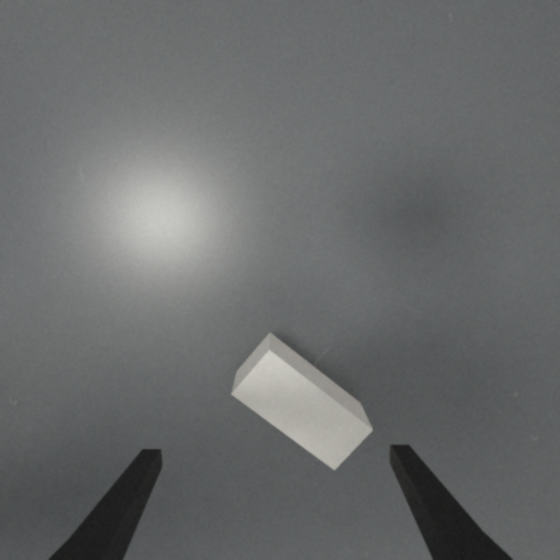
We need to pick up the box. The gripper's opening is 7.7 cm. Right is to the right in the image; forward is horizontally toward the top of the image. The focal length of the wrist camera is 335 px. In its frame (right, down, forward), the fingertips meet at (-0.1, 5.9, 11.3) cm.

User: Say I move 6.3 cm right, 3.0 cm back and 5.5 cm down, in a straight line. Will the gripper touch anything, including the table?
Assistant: Yes
